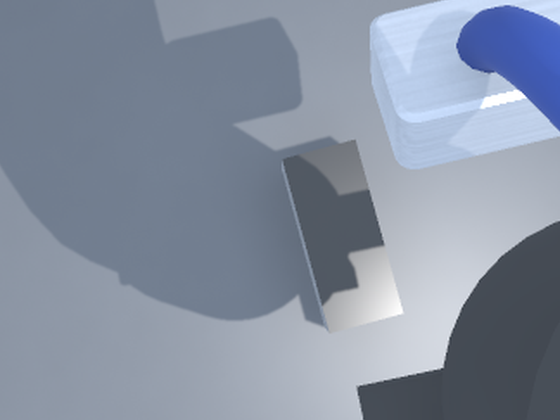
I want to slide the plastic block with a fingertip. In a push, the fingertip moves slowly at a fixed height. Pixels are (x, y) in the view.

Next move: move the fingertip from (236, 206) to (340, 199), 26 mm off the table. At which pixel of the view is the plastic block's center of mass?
(339, 237)

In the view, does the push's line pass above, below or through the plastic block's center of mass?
Above it

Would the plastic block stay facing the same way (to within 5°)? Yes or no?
No
